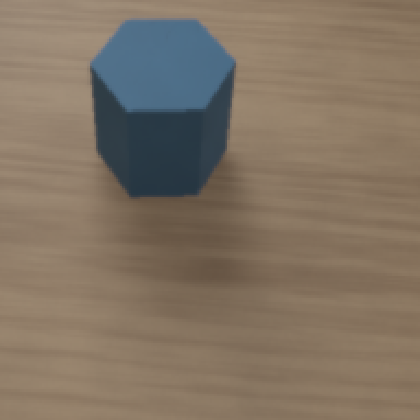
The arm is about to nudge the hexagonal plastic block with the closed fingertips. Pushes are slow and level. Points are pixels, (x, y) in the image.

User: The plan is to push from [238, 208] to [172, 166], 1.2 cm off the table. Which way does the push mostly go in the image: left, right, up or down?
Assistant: left

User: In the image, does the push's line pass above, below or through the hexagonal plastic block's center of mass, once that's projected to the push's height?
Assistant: Below it

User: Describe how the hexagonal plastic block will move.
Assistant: It slides, and turns clockwise by about 25° (seen from above).
